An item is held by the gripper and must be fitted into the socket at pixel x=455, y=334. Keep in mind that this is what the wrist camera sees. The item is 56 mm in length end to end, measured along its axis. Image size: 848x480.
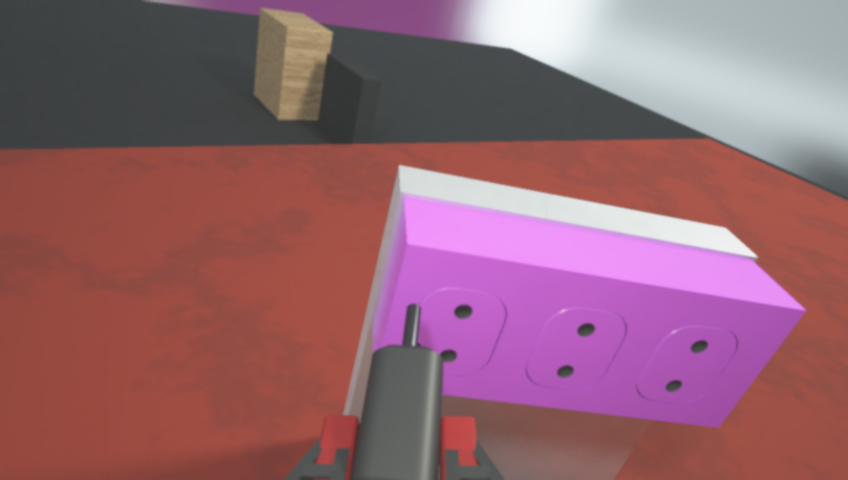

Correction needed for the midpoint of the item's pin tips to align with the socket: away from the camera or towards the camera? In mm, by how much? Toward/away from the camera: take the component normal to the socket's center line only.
8.6 mm away
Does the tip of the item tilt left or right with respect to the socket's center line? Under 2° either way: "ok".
Right
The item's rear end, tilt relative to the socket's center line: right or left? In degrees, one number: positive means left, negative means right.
+9
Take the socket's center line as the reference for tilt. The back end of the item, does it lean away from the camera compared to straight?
Yes
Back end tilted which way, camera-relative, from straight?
Away from the camera.
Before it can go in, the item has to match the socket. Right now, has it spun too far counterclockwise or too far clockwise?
counterclockwise
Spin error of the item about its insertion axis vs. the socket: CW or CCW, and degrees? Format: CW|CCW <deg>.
CCW 13
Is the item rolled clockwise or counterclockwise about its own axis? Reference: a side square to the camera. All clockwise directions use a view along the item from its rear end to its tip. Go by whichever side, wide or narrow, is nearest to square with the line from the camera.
Counterclockwise
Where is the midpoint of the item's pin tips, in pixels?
(414, 326)
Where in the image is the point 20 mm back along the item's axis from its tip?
(408, 383)
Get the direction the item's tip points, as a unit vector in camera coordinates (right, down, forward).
[0.08, -0.68, 0.73]
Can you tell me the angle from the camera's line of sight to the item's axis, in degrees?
53
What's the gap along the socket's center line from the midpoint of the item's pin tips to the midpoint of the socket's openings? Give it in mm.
3.9 mm
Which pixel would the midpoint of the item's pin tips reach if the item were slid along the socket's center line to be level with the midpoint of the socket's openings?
(414, 318)
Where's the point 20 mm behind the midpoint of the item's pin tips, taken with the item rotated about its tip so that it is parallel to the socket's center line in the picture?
(418, 373)
